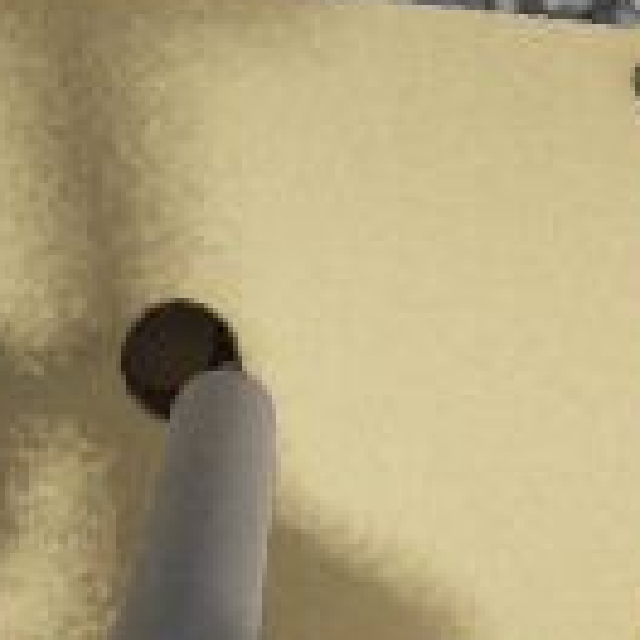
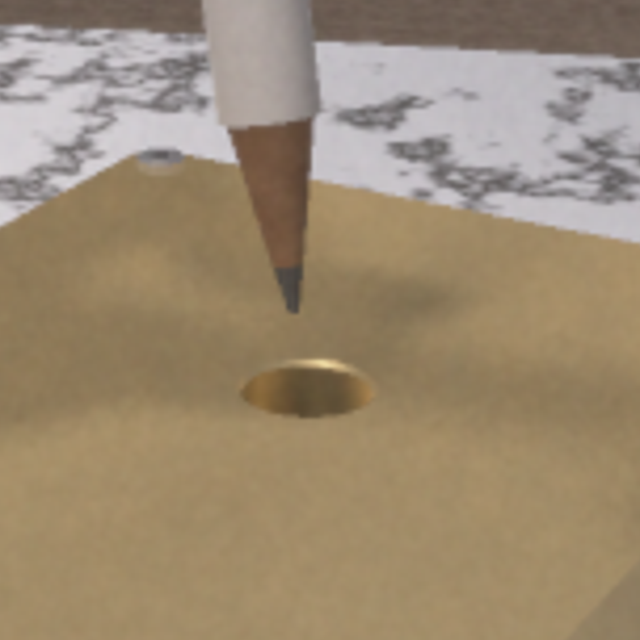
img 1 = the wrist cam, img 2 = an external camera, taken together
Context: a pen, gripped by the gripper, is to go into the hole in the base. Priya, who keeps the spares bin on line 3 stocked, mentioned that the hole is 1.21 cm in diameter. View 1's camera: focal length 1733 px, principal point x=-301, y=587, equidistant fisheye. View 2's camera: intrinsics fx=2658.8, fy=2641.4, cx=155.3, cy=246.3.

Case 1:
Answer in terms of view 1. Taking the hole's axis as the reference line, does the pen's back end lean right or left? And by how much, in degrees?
left, 7 deg

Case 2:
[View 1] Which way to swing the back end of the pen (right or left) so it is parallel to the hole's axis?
right

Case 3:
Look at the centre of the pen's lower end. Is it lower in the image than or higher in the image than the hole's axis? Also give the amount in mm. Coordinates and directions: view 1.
higher, 1 mm

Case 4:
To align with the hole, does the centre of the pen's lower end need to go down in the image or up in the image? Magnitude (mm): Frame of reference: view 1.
down, 1 mm

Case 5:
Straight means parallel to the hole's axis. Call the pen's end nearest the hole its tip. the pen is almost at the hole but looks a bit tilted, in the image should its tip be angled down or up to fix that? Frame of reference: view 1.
its tip should be angled down.
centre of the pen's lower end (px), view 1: x=234, y=363
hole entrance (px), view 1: x=179, y=361
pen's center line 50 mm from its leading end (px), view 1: x=199, y=559
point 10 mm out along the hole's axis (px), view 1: x=184, y=370
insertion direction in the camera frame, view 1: [0.22, -0.21, 0.95]
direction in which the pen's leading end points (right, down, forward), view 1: [0.33, -0.40, 0.85]
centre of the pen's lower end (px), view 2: x=293, y=312
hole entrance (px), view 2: x=307, y=387
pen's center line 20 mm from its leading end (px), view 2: x=267, y=96
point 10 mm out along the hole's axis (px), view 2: x=309, y=289
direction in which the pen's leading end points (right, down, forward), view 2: [0.13, 0.98, 0.17]
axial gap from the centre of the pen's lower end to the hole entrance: 10 mm
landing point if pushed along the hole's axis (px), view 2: x=292, y=409
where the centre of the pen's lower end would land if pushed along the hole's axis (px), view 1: x=226, y=355

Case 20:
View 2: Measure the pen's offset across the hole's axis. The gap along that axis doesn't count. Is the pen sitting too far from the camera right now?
No

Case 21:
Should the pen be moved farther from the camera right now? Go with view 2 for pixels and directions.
Yes

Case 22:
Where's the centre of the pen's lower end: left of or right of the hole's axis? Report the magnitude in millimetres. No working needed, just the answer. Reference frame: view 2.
left, 1 mm
